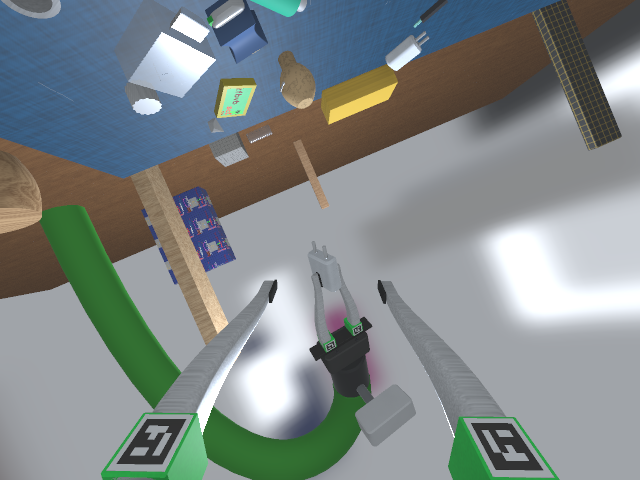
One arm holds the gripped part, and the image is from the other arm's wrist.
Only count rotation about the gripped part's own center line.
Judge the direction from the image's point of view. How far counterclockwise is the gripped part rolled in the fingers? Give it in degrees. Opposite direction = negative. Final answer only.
+14
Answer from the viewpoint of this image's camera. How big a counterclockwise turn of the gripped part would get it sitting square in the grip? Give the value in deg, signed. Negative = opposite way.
-14
